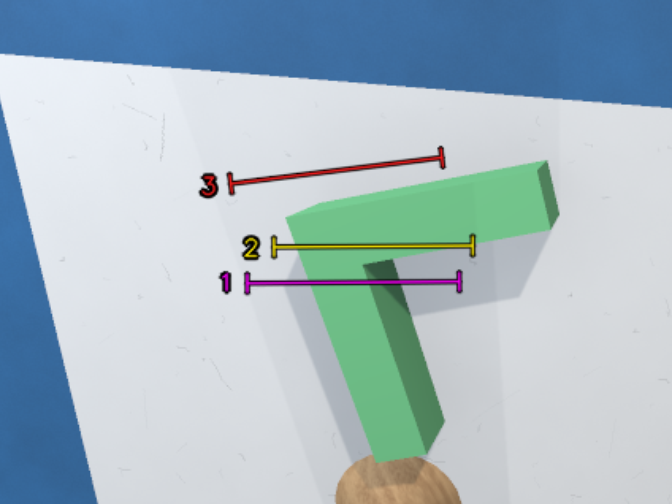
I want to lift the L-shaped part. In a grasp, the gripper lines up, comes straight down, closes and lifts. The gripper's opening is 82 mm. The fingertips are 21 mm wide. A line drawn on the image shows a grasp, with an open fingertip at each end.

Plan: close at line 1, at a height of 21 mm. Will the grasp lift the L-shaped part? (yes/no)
yes
